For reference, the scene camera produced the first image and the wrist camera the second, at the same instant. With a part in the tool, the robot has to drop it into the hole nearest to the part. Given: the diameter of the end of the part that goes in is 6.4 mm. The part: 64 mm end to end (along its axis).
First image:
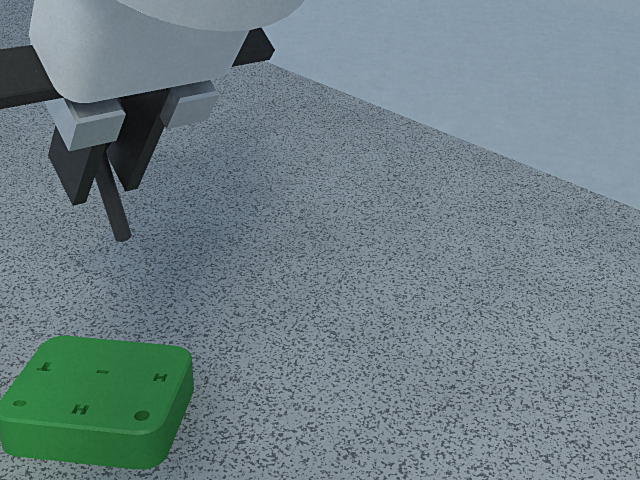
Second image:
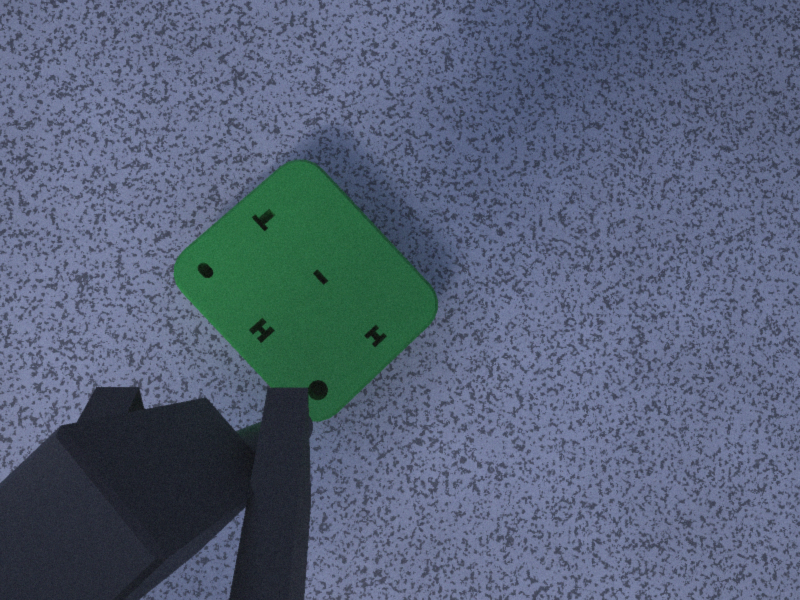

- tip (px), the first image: [123, 237]
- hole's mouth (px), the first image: [142, 415]
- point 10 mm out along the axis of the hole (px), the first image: [140, 397]
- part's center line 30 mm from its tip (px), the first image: [101, 169]
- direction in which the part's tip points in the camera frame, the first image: [0.12, 0.82, 0.55]
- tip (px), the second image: [296, 426]
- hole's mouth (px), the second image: [317, 390]
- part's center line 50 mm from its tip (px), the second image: [153, 498]
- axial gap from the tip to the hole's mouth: 87 mm
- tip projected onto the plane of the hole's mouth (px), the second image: [317, 389]
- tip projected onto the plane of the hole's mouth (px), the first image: [141, 415]
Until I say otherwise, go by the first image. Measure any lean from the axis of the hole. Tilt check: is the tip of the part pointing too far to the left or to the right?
right
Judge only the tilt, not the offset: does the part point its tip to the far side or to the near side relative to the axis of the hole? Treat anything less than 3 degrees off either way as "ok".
far side
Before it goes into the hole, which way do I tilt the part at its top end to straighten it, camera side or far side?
Far side
